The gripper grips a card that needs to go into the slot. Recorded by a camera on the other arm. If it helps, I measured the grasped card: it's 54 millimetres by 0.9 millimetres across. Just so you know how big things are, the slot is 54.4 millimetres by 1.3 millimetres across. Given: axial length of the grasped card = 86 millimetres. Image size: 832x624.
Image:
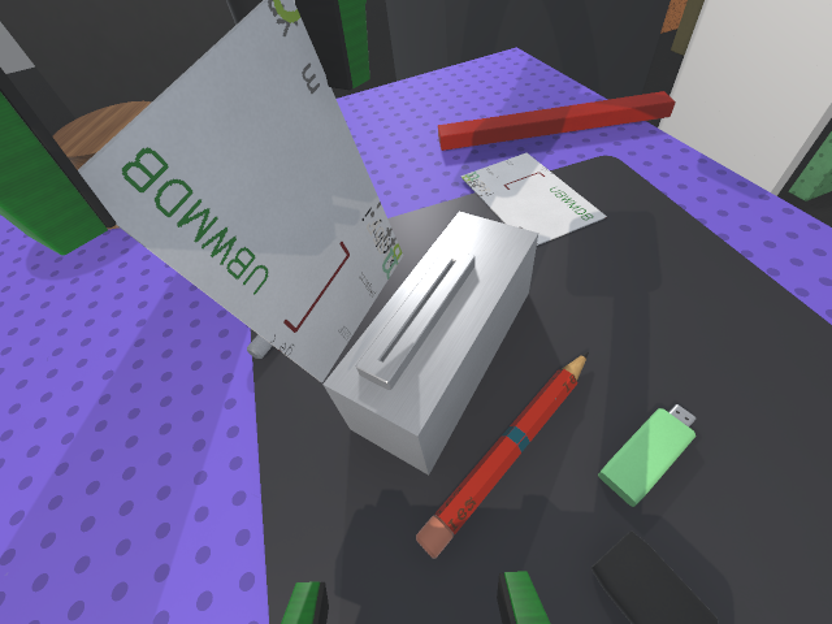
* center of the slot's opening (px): [420, 305]
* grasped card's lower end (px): [364, 315]
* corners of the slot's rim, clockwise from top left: [451, 261], [453, 262], [384, 358], [381, 357]
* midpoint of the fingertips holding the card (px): [238, 138]
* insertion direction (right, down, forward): [0.11, 0.62, 0.78]
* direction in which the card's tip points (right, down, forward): [0.23, 0.48, 0.84]
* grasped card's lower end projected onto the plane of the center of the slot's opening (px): [370, 332]

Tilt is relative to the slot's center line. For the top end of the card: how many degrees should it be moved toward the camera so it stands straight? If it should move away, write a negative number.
-7°

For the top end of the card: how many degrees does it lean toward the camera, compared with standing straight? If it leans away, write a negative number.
+7°

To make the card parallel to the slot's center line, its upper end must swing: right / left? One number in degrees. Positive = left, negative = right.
-9

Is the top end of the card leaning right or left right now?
Left

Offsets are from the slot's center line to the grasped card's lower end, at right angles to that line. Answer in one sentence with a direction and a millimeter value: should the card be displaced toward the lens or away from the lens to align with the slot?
It should be displaced 7 mm away from the lens.

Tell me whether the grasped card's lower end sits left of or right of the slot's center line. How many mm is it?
21 mm left

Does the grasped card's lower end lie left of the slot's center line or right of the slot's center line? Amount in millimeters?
21 mm left
